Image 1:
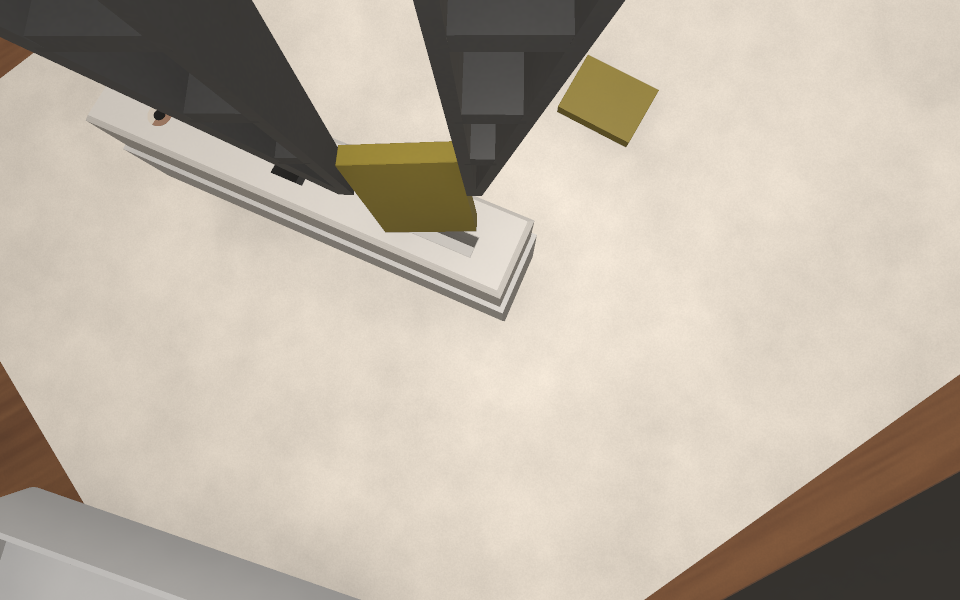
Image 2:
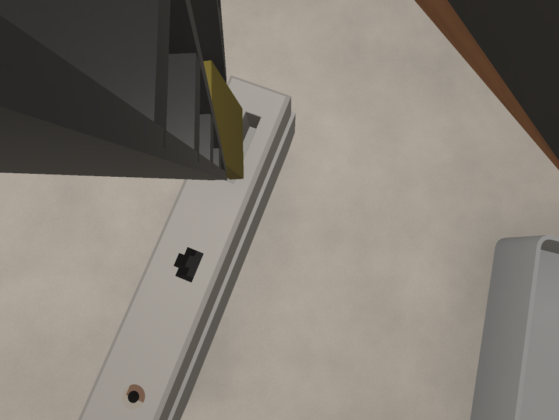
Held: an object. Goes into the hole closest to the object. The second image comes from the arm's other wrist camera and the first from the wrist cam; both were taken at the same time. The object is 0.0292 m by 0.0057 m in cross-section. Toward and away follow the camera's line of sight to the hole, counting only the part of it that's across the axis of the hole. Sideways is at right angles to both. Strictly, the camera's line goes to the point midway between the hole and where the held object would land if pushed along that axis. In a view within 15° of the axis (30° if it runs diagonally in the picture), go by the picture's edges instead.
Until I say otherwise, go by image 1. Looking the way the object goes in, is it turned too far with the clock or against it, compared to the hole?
Against it
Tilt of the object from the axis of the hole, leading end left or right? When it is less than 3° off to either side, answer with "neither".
neither
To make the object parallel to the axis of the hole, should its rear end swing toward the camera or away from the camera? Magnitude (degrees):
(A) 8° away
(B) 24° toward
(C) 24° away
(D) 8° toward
D
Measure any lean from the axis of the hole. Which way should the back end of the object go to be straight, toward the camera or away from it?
Toward the camera, by 8°.
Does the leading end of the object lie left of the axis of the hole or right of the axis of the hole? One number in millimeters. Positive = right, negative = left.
0.8
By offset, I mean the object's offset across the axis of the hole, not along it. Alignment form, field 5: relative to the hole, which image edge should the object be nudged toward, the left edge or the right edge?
Left edge
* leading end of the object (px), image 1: (431, 224)
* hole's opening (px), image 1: (431, 229)
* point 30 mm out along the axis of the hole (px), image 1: (413, 192)
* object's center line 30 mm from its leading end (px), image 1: (405, 172)
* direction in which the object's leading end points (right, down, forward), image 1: [0.09, 0.28, 0.95]
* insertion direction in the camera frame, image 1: [0.03, 0.17, 0.99]
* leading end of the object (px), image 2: (236, 143)
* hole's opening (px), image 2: (239, 146)
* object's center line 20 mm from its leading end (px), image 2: (221, 127)
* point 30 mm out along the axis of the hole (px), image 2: (226, 114)
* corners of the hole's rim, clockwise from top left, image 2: (245, 111), (260, 117), (233, 183), (217, 177)
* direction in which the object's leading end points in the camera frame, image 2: [0.14, 0.10, 0.99]
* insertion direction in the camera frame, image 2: [0.03, 0.17, 0.99]
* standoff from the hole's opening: 2.3 mm
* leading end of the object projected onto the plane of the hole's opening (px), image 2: (237, 145)
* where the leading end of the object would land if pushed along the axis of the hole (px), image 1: (432, 226)
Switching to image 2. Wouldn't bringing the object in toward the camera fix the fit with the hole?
Yes
